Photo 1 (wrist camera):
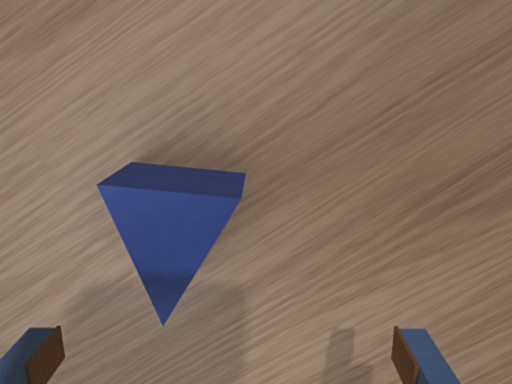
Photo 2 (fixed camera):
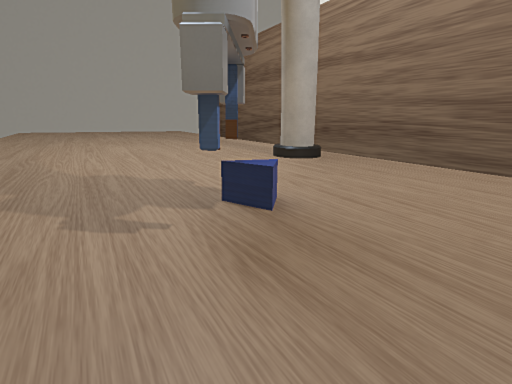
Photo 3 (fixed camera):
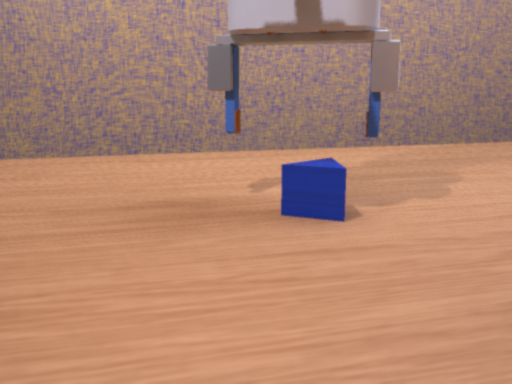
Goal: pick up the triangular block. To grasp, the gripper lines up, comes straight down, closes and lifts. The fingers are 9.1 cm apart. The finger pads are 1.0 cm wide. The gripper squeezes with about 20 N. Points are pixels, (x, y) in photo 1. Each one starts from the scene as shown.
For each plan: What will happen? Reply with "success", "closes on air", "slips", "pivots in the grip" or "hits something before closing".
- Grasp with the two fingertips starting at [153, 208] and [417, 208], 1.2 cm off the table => hits something before closing
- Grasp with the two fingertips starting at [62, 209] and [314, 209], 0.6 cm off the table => success
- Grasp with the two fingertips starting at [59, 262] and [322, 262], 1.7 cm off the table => success
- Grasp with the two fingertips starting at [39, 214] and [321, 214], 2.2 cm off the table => success
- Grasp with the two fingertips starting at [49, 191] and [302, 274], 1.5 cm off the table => success
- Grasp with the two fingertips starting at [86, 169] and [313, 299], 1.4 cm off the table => success
